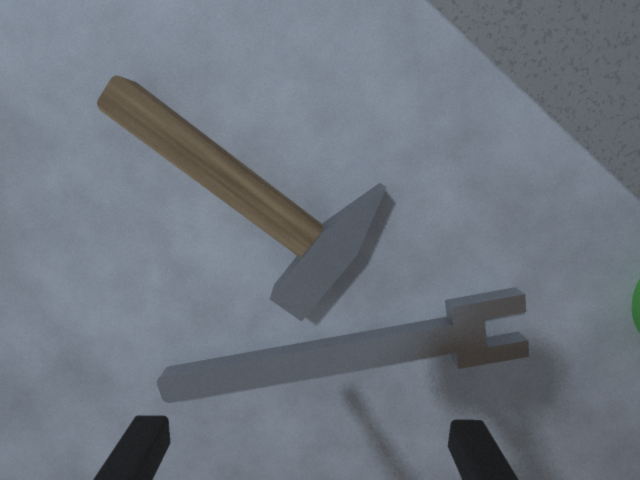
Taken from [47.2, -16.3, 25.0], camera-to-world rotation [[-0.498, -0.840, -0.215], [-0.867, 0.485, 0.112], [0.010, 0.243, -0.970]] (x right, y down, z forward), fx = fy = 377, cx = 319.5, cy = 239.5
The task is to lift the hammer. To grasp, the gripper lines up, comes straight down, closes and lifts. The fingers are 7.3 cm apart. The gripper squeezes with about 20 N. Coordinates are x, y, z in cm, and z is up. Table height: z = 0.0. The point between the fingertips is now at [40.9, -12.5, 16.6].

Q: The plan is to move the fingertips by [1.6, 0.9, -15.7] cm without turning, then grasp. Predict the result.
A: A finger hits the hammer on the way in.
